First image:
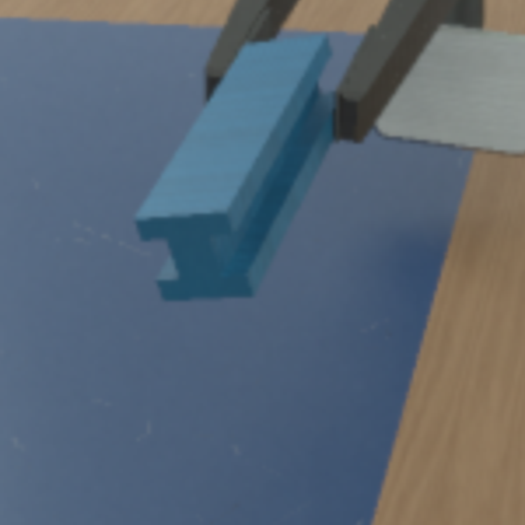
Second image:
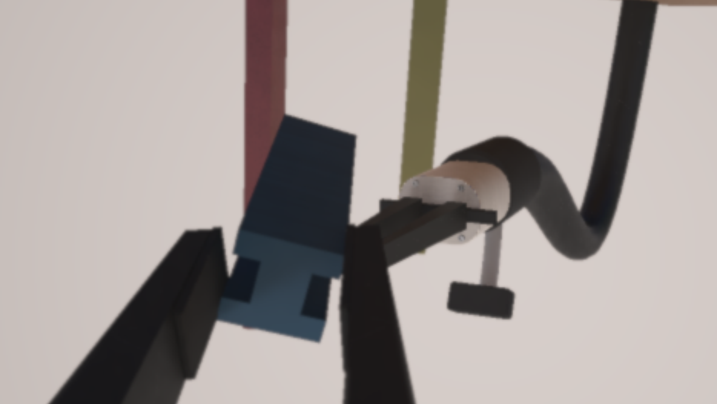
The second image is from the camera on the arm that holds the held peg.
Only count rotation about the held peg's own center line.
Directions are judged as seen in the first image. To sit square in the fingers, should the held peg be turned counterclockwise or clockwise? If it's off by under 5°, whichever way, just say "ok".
clockwise
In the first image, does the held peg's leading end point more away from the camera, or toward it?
toward
